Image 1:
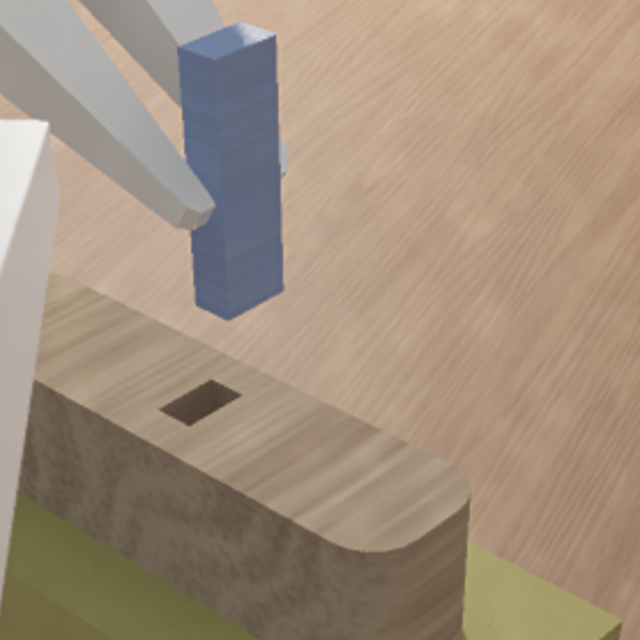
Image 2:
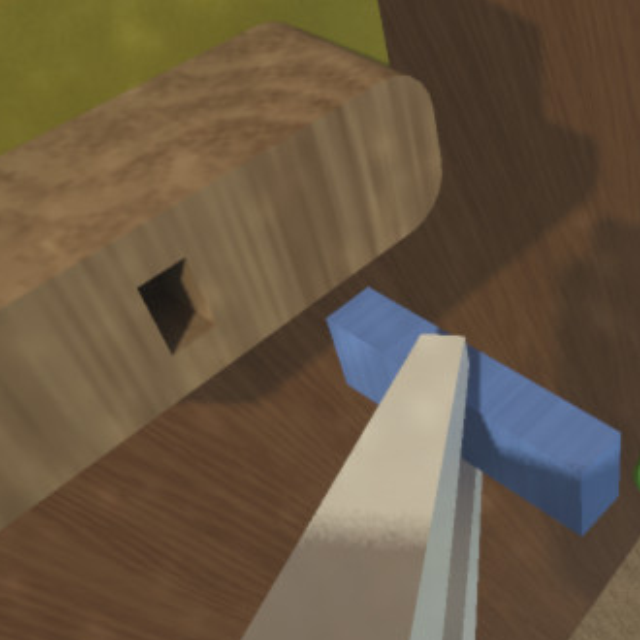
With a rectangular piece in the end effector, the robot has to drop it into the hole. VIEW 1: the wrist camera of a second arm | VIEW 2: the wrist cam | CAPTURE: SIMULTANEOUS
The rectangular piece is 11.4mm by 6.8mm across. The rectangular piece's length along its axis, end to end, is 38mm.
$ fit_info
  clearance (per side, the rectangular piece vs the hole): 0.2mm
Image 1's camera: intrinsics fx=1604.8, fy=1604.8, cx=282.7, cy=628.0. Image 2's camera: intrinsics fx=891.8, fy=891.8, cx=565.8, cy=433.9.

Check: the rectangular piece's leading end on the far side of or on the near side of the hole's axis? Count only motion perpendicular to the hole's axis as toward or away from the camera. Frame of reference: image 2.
far side
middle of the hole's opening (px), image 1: (200, 402)
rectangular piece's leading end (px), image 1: (239, 298)
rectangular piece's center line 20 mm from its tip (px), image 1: (233, 168)
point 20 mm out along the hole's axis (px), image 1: (192, 288)
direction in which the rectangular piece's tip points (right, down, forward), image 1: [0.03, 0.76, 0.65]
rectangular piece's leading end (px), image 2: (357, 336)
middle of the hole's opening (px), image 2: (179, 307)
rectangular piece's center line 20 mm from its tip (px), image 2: (478, 410)
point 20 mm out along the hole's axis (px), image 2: (281, 376)
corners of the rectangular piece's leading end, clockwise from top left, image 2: (326, 318), (368, 287), (385, 353), (347, 384)
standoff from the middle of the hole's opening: 22.2 mm
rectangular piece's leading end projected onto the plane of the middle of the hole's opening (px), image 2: (243, 266)
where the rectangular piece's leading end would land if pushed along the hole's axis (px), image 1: (246, 427)
